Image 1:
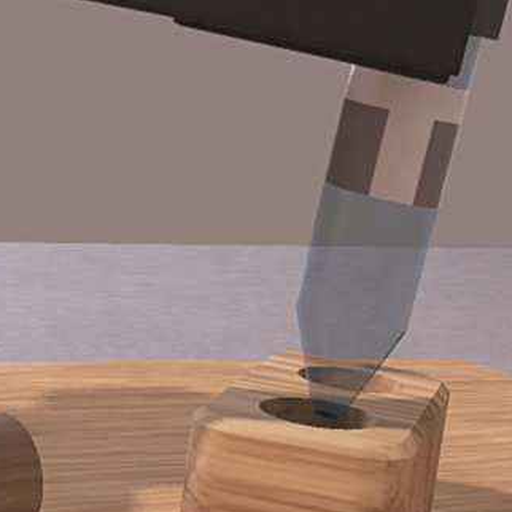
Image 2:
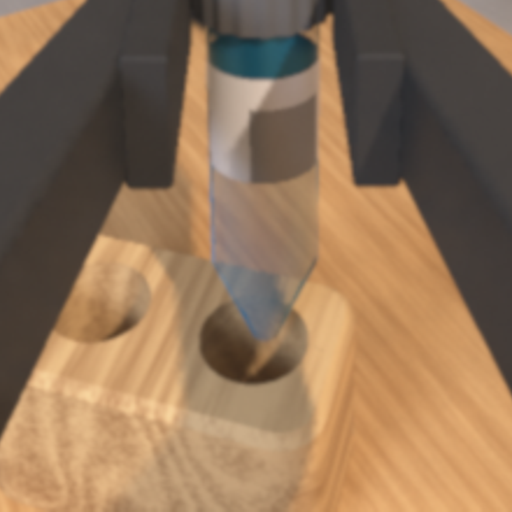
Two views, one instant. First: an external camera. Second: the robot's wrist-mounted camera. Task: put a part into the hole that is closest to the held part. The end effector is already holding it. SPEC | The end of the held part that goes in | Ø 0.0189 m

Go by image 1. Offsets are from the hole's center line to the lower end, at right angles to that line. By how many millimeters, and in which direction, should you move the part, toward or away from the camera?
2.0 mm away from the camera

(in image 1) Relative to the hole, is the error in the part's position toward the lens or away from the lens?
Toward the lens

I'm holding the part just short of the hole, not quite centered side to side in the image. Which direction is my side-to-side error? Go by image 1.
Rightward.

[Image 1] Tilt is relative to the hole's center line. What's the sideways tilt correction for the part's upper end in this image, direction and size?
Left, 6°
